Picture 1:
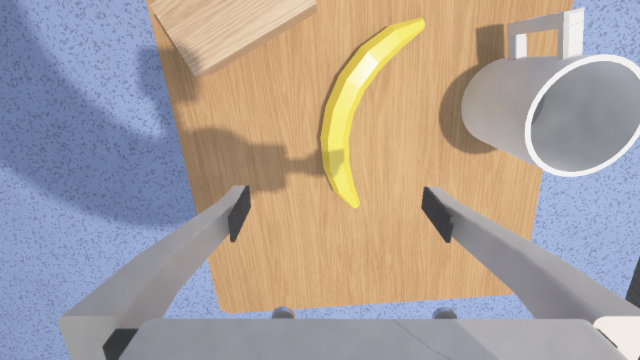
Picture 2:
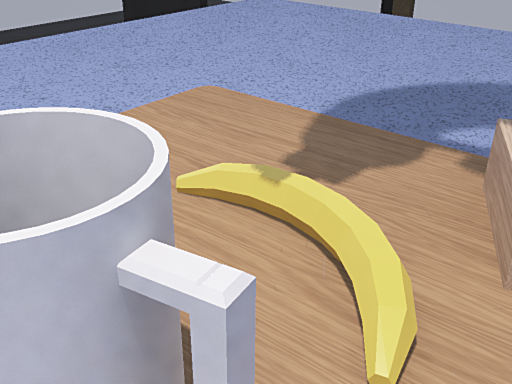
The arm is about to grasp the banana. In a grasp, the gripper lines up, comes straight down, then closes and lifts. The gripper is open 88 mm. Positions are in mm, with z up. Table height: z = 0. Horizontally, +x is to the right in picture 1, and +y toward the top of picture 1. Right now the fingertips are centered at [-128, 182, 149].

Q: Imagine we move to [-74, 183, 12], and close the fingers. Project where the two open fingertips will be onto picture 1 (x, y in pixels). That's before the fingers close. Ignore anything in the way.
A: [339, 135] and [435, 136]

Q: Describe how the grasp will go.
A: A finger hits the banana on the way in.

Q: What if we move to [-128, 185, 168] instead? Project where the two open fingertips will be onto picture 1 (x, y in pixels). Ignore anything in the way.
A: [241, 207] and [436, 207]

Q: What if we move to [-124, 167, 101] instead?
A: [272, 188] and [403, 189]

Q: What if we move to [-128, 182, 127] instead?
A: [257, 181] and [410, 182]

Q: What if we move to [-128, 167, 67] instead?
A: [274, 172] and [388, 172]

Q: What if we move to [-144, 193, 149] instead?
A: [216, 175] and [393, 176]

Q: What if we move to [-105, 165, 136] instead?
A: [298, 214] and [452, 215]

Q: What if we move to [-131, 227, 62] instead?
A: [266, 91] and [388, 92]

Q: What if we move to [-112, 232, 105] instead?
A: [287, 88] and [436, 90]
